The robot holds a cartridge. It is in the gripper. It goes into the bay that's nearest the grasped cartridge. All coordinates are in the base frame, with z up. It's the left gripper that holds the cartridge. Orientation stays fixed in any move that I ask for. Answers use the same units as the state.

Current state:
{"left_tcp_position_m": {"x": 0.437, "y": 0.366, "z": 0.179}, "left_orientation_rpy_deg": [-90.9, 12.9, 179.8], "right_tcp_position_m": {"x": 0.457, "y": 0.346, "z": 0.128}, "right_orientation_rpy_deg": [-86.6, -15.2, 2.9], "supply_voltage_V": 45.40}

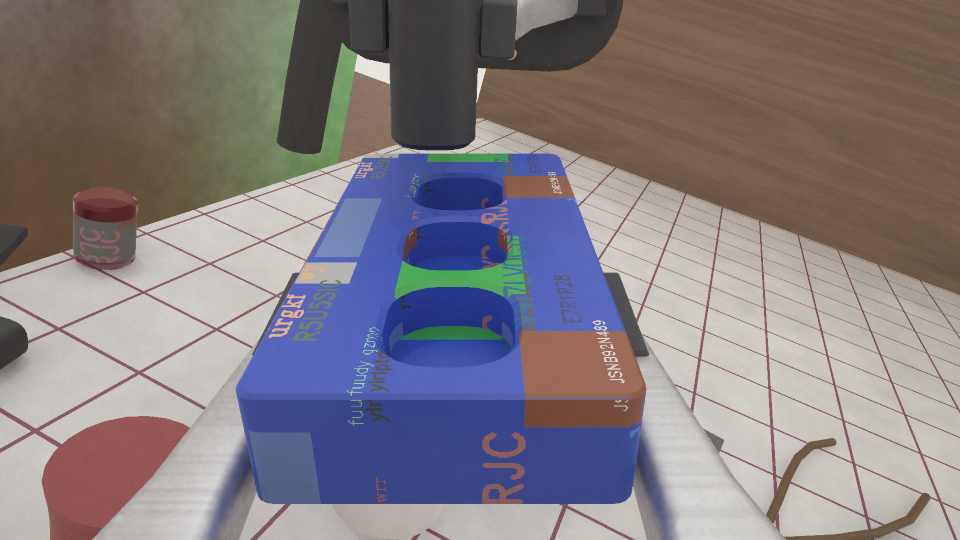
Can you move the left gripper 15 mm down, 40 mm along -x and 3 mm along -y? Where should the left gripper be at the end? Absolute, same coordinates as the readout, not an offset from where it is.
{"x": 0.397, "y": 0.363, "z": 0.164}
